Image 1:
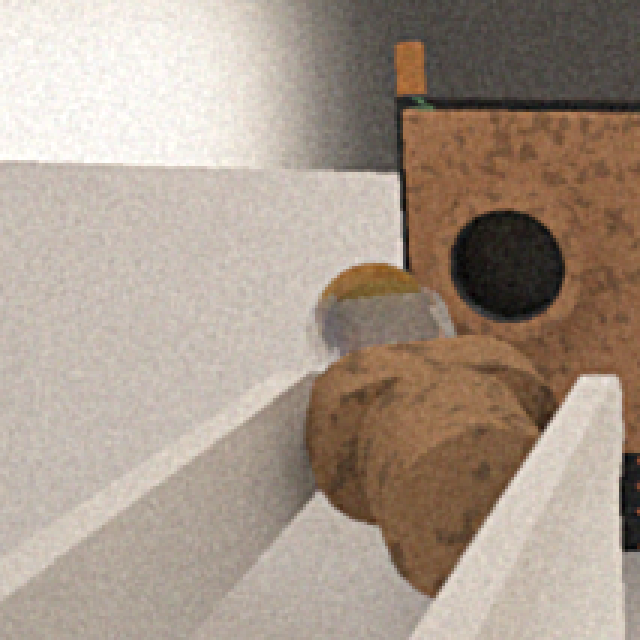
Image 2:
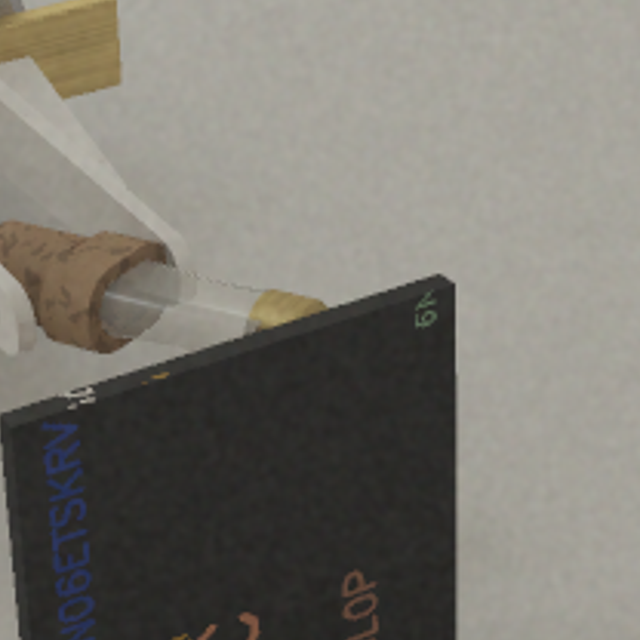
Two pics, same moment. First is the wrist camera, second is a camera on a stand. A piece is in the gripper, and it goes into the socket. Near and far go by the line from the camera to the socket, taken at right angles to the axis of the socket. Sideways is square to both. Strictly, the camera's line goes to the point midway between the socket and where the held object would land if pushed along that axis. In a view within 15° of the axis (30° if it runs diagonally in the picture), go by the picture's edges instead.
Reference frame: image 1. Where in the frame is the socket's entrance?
(506, 267)
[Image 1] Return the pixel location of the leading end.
(371, 312)
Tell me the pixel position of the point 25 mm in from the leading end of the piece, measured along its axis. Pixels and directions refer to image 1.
(402, 370)
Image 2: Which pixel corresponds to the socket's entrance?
(304, 407)
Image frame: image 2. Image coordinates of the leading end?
(311, 341)
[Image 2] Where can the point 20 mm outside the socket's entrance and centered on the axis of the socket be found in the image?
(244, 357)
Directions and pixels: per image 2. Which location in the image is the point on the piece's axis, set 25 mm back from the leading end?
(194, 313)
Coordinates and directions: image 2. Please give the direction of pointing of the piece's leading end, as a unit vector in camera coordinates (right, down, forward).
[0.84, 0.17, -0.52]
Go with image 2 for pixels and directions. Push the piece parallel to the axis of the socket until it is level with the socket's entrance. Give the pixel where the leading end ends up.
(376, 392)
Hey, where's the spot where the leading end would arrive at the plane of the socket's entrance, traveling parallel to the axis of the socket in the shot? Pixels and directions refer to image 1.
(416, 277)
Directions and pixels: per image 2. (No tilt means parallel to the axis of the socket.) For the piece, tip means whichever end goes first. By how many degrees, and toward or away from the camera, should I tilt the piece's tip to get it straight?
16.0 degrees, toward the camera.
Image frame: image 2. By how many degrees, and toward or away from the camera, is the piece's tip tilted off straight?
16.0 degrees, away from the camera.
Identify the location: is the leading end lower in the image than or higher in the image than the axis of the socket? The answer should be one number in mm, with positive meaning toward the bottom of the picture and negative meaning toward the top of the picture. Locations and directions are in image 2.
-9
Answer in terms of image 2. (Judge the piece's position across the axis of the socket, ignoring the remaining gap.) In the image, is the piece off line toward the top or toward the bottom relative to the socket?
Toward the top
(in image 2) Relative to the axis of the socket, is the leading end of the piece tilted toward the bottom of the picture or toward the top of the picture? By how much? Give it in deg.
21.7° up
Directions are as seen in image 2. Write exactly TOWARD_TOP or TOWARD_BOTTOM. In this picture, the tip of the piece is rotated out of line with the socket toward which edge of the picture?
TOWARD_TOP
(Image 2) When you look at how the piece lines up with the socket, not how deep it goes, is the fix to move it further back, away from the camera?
No
